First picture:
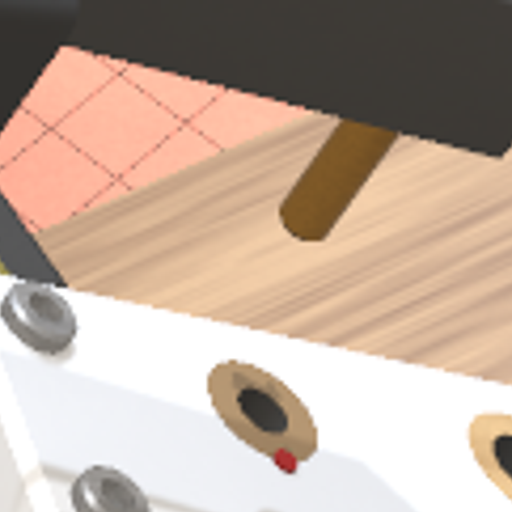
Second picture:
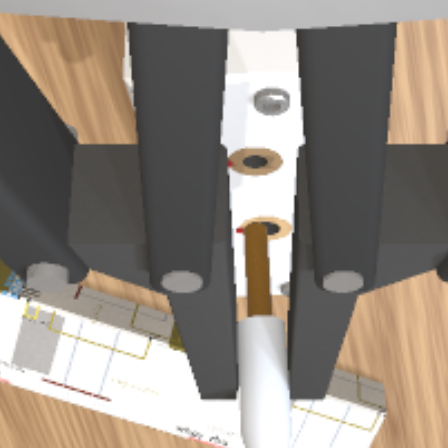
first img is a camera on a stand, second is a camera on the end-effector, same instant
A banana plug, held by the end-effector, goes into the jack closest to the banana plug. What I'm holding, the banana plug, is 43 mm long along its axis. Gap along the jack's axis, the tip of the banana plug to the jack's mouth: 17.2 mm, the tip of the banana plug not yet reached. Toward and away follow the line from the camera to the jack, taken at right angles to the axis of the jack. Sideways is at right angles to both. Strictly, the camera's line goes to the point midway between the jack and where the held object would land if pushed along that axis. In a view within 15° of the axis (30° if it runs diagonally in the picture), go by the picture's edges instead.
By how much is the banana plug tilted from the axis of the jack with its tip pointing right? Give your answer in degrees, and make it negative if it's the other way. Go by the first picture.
+3

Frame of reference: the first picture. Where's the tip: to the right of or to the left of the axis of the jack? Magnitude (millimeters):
Left, 6 mm

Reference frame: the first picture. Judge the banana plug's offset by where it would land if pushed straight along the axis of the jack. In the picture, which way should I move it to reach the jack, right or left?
right

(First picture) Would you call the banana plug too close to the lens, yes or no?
Yes

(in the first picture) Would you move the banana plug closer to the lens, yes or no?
No
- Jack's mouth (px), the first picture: (262, 411)
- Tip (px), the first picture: (298, 228)
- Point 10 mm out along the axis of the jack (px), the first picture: (336, 322)
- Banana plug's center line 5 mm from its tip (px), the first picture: (334, 177)
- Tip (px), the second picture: (255, 226)
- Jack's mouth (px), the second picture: (255, 161)
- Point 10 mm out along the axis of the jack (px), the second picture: (255, 211)
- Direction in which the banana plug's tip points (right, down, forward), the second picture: [-0.05, -0.94, 0.34]
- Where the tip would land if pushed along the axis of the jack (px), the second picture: (255, 136)
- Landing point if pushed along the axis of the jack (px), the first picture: (170, 386)
